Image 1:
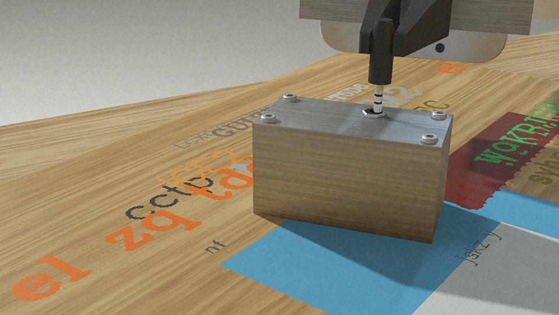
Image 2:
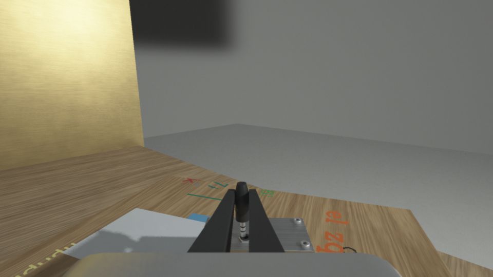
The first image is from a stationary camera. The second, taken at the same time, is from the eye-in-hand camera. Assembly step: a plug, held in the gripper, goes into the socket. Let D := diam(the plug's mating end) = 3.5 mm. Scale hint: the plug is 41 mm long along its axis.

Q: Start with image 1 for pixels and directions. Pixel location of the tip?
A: [377, 112]
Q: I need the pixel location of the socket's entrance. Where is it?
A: [373, 111]
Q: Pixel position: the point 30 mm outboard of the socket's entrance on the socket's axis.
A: [377, 44]
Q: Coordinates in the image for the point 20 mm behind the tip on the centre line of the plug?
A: [380, 68]
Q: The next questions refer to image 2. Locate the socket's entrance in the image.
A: [245, 237]
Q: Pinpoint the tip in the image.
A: [243, 236]
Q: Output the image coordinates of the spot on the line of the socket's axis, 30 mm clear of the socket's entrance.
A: [245, 198]
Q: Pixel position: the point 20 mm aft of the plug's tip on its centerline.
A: [242, 211]
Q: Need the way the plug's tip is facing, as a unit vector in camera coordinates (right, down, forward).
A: [0.02, 0.98, 0.20]
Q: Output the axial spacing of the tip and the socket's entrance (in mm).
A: 0.2
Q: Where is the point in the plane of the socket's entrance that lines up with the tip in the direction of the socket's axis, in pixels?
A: [243, 236]
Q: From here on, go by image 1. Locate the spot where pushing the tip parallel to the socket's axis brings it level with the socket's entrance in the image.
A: [377, 112]
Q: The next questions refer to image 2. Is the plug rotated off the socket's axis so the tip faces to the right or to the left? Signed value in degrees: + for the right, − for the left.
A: +0.8
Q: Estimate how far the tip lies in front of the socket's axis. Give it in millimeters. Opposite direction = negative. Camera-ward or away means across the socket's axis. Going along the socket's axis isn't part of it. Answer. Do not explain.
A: -1.1
